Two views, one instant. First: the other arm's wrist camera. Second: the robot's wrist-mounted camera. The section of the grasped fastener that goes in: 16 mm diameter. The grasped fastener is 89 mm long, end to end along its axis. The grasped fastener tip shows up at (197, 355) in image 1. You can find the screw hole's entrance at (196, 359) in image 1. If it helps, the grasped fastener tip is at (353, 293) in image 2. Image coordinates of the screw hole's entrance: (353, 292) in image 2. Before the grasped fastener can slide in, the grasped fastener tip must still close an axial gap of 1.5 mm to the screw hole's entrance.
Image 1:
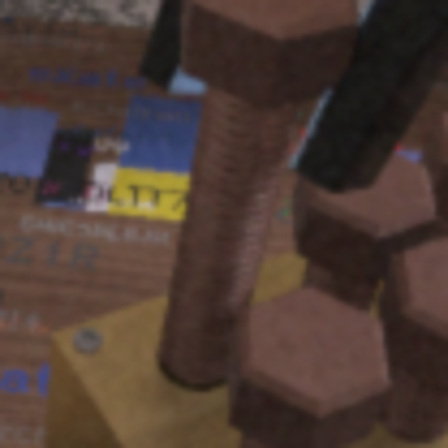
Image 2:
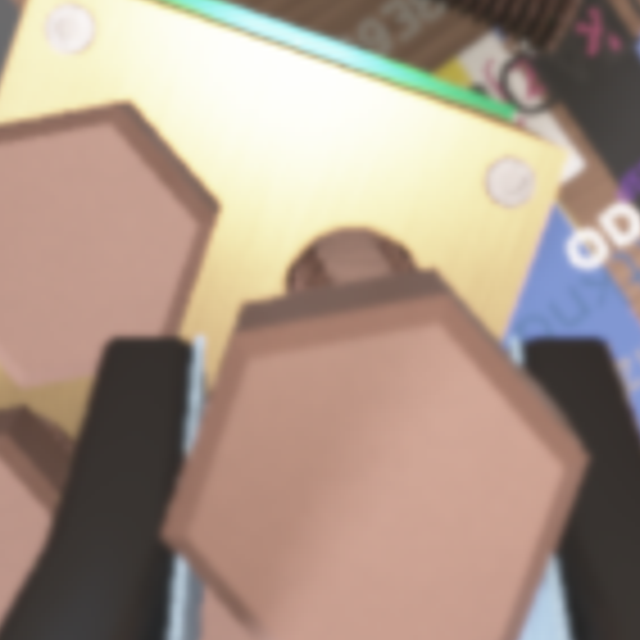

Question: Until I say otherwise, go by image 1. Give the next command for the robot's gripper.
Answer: It's lined up and straight, so guide it straight in.
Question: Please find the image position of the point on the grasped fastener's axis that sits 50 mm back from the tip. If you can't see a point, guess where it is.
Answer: (237, 166)
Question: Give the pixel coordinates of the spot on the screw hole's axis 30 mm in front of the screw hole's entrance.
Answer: (217, 253)
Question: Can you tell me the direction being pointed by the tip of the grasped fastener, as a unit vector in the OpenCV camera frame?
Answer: [-0.06, 0.62, 0.78]
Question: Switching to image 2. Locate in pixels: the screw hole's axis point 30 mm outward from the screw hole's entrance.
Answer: (361, 338)
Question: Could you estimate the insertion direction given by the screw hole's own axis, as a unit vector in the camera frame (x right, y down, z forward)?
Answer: [0.00, -0.08, 1.00]
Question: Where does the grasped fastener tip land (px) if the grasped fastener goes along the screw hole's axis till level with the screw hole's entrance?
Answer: (353, 291)
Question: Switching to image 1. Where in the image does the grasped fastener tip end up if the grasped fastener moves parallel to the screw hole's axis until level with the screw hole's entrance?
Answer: (196, 359)
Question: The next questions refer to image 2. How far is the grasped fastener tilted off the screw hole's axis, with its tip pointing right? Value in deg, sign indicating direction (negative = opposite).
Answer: 1
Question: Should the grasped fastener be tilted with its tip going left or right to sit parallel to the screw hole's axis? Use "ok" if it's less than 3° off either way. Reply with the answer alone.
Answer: ok
